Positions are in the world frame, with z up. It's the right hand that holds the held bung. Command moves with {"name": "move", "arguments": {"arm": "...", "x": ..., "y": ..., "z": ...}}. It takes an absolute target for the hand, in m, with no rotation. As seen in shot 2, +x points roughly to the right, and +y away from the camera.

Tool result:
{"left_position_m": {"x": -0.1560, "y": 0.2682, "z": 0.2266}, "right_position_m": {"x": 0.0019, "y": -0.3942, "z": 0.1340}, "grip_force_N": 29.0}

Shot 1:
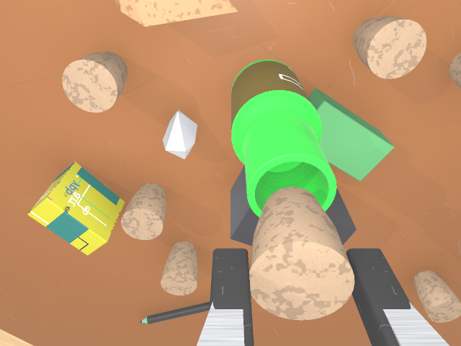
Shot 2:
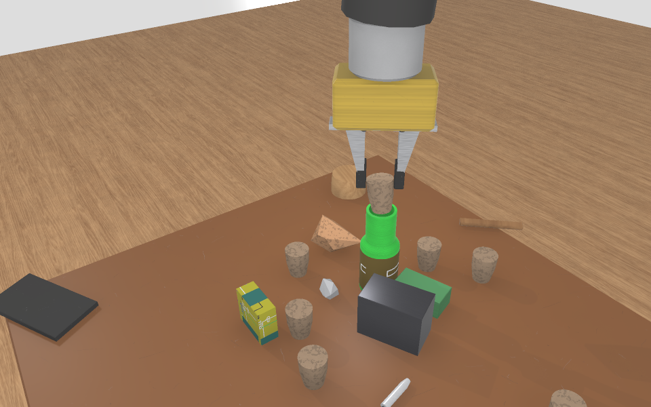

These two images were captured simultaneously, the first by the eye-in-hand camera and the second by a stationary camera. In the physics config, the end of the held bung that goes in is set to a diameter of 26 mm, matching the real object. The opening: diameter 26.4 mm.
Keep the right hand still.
{"name": "move", "arguments": {"arm": "right", "x": 0.0019, "y": -0.3942, "z": 0.1340}}
